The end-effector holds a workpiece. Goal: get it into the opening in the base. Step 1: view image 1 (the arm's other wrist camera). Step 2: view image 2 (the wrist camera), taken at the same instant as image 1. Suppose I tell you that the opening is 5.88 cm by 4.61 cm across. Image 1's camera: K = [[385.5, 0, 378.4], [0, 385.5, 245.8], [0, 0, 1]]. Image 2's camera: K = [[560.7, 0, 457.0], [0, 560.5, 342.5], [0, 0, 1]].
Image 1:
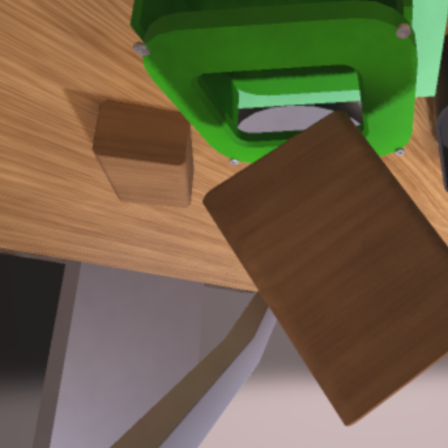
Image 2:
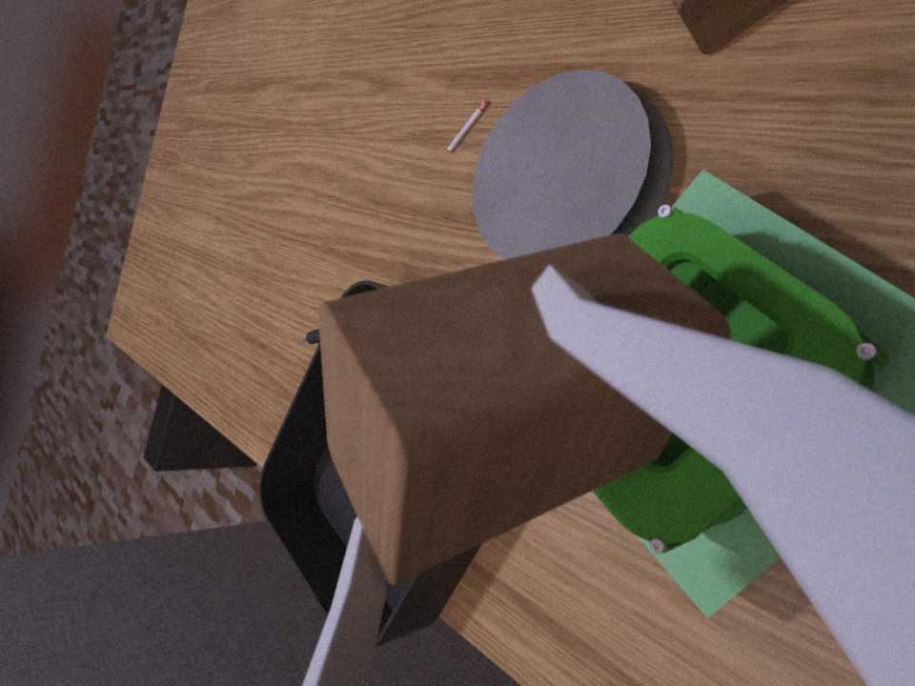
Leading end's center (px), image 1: (288, 175)
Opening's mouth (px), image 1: (289, 112)
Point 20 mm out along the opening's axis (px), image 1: (288, 156)
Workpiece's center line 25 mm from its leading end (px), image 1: (323, 226)
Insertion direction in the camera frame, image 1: [-0.05, -0.96, 0.27]
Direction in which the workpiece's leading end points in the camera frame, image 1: [-0.58, -0.80, 0.17]
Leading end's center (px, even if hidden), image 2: (634, 351)
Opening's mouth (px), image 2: (668, 361)
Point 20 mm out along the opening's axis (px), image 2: (645, 355)
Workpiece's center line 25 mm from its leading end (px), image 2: (566, 375)
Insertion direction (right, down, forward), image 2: [0.63, 0.12, 0.76]
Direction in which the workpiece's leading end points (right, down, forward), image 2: [0.87, -0.26, 0.42]
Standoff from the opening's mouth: 28.3 mm
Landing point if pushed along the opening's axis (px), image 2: (668, 360)
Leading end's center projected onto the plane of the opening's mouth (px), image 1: (289, 112)

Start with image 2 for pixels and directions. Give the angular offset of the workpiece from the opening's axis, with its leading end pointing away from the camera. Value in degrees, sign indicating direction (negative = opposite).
-20

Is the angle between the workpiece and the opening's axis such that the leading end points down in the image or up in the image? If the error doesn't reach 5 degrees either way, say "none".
Up

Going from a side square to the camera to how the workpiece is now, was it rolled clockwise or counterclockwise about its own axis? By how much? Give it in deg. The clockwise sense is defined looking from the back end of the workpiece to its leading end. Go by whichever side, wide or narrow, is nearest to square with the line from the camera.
Counterclockwise, 33 degrees

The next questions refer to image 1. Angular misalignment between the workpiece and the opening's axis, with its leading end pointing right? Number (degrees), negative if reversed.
-32

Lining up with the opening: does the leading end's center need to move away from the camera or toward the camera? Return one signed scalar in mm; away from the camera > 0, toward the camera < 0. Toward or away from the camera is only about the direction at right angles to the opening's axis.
-0.1
